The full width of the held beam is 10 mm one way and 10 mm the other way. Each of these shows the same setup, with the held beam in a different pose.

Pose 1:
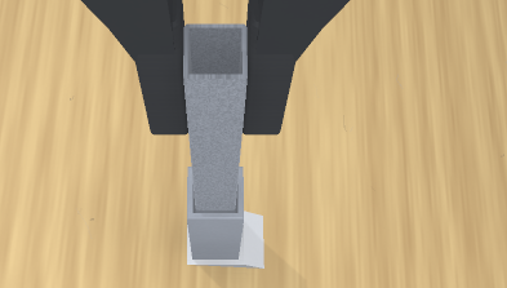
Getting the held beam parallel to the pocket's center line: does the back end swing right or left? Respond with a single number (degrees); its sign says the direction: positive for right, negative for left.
0
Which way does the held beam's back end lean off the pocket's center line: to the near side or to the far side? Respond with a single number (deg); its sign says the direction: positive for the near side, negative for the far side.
0
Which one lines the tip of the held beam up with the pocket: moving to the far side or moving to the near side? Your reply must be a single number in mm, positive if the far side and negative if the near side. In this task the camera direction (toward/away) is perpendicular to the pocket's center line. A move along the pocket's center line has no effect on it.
0.0
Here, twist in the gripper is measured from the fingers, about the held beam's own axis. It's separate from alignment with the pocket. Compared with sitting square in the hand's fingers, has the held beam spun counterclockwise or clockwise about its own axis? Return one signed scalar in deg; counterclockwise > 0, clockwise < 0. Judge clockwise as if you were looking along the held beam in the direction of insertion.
0
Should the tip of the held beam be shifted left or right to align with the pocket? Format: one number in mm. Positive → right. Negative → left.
0.0
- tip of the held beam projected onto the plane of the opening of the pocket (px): [215, 191]
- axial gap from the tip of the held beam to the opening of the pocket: 0.2 mm

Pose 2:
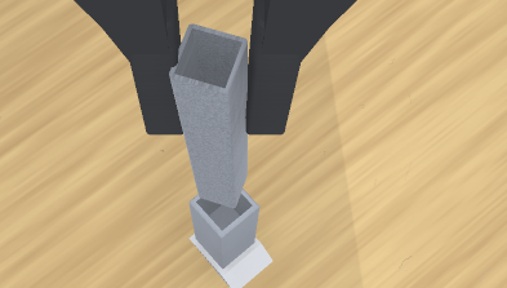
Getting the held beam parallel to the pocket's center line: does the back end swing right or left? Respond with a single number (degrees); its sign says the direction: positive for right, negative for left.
2
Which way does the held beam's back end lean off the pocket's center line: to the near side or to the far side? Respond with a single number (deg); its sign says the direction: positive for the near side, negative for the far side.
2
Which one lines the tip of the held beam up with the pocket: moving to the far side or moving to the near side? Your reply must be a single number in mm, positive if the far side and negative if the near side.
1.5
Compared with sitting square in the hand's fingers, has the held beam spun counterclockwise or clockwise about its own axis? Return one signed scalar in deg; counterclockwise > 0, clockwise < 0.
-19
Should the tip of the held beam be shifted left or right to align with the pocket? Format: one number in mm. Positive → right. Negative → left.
0.2
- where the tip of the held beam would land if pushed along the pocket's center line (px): [223, 208]
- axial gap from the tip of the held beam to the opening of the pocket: 18.1 mm

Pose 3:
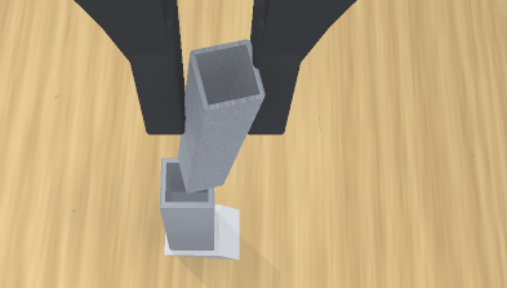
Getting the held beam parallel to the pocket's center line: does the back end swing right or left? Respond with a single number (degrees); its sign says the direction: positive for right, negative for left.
-5
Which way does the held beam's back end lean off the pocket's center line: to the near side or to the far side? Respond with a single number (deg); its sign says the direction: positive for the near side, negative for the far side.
11
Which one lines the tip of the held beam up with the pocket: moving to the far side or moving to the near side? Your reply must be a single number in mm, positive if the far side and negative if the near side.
0.4
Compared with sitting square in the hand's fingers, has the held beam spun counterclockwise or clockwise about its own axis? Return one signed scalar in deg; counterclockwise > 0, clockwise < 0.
15
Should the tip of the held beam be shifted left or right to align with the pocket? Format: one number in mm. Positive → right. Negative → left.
-3.8
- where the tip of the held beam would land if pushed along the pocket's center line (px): [201, 182]
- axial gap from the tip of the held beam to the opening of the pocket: 7.4 mm

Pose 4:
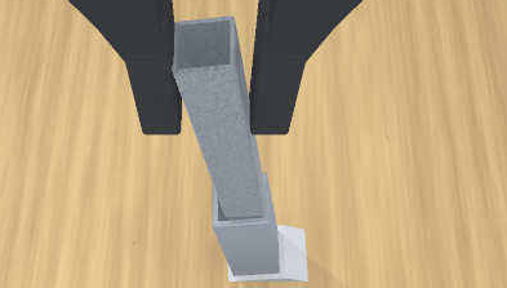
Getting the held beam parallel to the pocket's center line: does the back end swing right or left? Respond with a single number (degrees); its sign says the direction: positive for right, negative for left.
0
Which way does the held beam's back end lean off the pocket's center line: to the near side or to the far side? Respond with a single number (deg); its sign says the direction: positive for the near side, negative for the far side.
2
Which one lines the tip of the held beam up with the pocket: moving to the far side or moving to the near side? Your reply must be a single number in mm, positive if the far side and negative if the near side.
0.9
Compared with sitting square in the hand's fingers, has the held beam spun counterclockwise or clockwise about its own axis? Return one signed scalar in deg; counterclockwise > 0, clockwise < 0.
0
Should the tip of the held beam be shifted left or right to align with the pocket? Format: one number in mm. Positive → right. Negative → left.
-1.2
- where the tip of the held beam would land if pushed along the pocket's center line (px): [245, 200]
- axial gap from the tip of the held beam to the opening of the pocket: 1.6 mm

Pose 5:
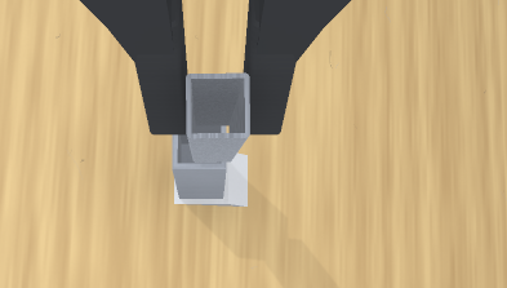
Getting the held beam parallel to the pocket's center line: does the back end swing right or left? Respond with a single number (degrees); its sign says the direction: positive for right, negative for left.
0
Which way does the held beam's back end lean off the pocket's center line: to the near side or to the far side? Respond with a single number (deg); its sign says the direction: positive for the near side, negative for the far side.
12
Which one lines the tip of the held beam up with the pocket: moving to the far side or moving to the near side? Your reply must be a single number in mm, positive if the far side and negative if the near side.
1.6
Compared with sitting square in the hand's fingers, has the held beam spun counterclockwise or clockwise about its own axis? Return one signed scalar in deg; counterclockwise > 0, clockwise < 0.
1
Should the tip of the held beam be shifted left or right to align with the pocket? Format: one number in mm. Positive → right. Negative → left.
-3.3
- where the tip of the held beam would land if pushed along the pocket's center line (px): [212, 148]
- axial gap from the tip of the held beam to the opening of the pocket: 4.8 mm

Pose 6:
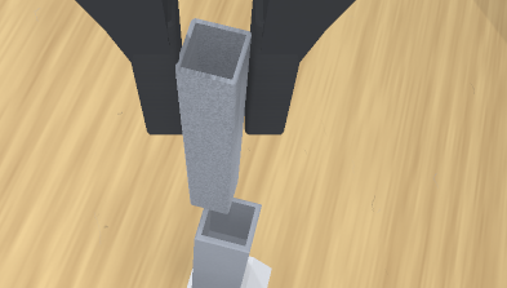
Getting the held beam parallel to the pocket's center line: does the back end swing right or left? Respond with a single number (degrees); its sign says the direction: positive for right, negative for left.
2
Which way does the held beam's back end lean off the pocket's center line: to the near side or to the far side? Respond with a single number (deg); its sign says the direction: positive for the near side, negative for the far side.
8
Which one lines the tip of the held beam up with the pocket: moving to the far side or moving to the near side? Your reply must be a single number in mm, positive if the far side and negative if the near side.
-5.6
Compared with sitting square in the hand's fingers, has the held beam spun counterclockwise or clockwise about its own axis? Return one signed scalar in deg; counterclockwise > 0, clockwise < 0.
-16
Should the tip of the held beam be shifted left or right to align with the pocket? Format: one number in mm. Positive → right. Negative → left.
4.6
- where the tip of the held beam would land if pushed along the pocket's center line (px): [213, 199]
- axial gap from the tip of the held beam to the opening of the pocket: 4.0 mm

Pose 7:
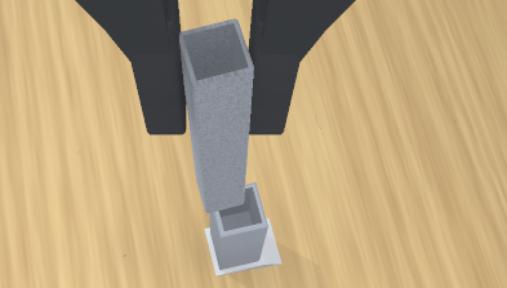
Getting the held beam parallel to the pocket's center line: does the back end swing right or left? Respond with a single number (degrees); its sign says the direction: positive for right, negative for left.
1
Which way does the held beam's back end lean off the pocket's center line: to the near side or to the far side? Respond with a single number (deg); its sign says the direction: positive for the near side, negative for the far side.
0
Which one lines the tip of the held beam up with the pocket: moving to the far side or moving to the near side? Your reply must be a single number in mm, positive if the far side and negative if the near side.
4.2
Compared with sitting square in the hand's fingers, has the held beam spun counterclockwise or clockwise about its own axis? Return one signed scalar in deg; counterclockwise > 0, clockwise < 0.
16
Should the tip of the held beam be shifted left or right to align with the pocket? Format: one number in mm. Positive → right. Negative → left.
5.3
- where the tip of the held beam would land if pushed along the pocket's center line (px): [219, 221]
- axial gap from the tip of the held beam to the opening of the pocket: 23.3 mm

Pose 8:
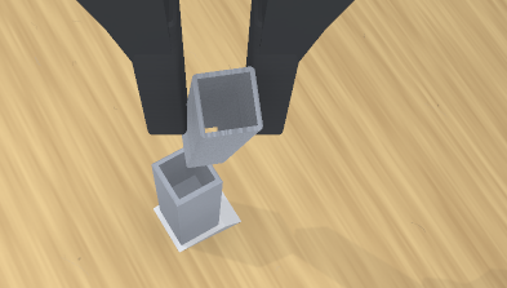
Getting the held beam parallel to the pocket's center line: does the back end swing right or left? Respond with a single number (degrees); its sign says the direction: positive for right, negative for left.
-3
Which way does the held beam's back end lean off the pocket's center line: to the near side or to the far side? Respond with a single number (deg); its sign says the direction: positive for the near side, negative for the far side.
19
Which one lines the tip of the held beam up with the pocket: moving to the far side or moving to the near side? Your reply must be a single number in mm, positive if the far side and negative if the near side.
-2.4
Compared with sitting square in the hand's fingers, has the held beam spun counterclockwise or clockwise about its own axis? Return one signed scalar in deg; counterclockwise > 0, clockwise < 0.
9
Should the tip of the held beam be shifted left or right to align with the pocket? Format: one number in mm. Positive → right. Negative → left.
-4.4
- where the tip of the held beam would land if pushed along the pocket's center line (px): [202, 164]
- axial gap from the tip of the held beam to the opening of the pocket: 11.4 mm
